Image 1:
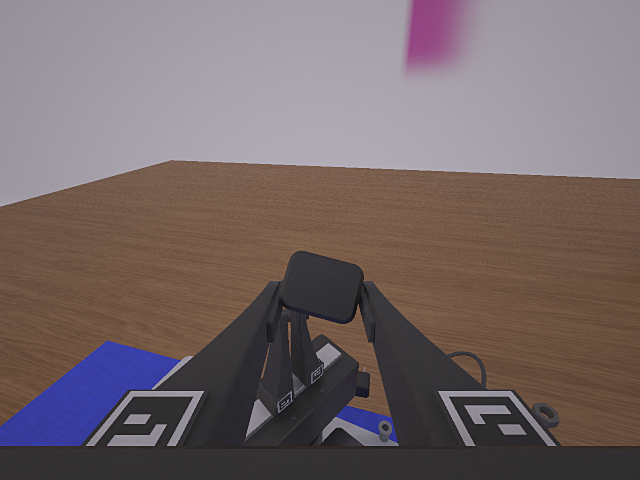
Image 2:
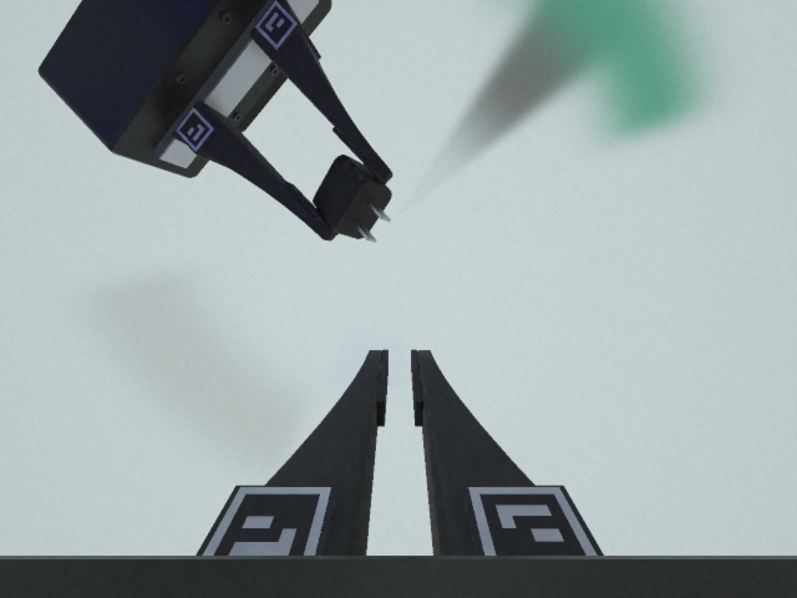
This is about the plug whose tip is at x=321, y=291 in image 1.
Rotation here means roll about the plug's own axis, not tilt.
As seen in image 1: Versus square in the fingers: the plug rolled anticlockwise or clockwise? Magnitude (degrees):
clockwise, 15 degrees

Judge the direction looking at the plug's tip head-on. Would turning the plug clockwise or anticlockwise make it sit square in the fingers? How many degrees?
clockwise, 15 degrees
